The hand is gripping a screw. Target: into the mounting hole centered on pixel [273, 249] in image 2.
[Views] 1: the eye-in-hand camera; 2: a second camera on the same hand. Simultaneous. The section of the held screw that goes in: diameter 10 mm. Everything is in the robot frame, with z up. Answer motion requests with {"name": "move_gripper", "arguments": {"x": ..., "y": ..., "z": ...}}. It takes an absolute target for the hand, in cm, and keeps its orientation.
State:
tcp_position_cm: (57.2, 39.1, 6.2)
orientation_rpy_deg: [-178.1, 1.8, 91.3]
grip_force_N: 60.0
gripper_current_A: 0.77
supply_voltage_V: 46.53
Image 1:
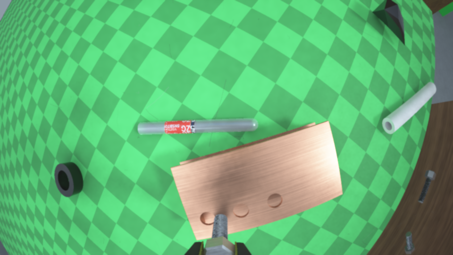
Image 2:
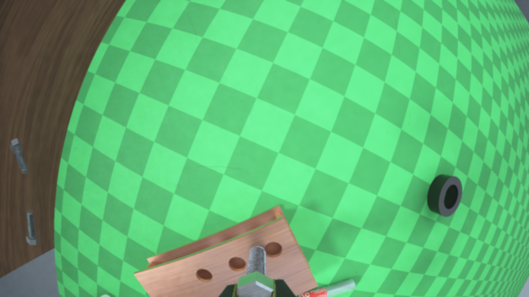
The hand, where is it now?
(57.2, 39.1, 6.2)
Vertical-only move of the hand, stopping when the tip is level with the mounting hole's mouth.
{"name": "move_gripper", "arguments": {"x": 57.2, "y": 39.1, "z": 6.2}}
